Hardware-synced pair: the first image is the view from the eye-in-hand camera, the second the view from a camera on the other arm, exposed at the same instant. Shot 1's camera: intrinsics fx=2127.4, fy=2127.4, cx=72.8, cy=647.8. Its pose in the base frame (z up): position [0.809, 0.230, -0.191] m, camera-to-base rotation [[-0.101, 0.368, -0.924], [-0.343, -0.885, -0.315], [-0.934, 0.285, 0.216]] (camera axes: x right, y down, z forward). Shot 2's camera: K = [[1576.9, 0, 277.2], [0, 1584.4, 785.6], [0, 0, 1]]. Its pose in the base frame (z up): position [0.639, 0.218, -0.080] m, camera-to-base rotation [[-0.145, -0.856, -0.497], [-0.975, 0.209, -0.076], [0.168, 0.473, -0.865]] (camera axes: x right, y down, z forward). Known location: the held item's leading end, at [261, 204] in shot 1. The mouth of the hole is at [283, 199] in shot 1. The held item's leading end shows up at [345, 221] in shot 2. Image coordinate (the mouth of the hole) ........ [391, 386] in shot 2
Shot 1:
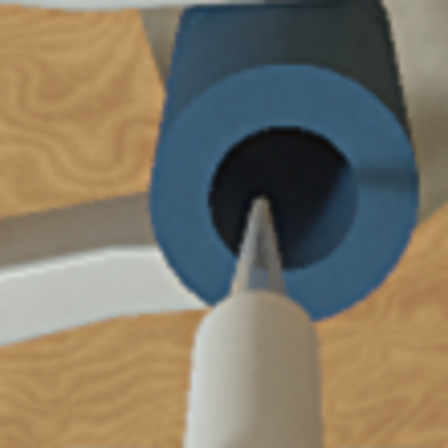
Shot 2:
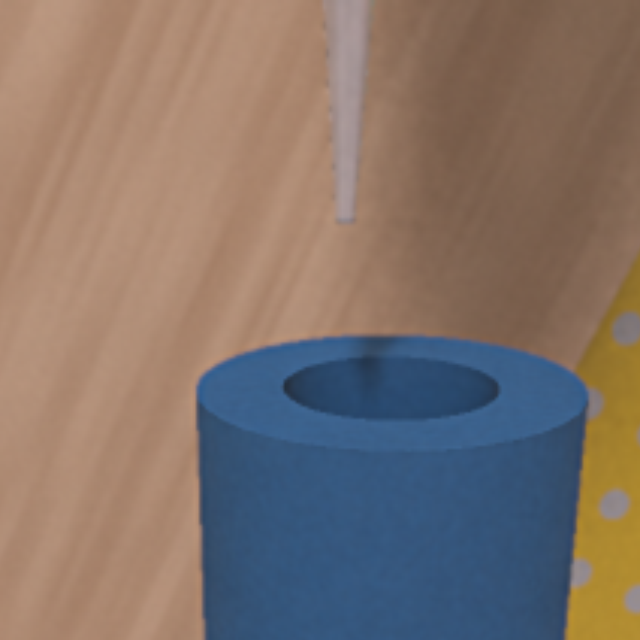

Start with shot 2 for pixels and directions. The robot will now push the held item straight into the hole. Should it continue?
Not yet. Shift the held item 3.1 mm right. Then slide it straight in.
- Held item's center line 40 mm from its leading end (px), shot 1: [256, 380]
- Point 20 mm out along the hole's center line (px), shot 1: [283, 273]
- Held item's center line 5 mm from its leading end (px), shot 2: [346, 131]
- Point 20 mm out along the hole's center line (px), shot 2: [402, 42]
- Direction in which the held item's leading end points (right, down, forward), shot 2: [0.01, 0.86, 0.51]
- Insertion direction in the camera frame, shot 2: [0.01, 0.86, 0.51]
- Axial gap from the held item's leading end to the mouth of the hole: 10.4 mm
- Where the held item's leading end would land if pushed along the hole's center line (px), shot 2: [342, 393]
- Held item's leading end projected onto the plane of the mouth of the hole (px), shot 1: [262, 169]
